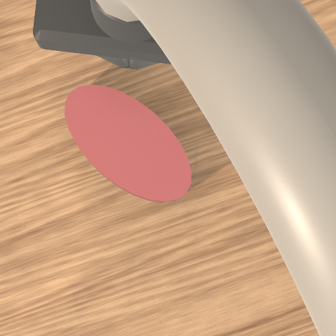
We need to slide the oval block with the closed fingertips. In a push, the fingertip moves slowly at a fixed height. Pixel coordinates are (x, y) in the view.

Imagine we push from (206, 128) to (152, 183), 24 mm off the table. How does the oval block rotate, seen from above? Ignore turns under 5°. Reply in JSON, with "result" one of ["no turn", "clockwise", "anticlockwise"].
{"result": "clockwise"}
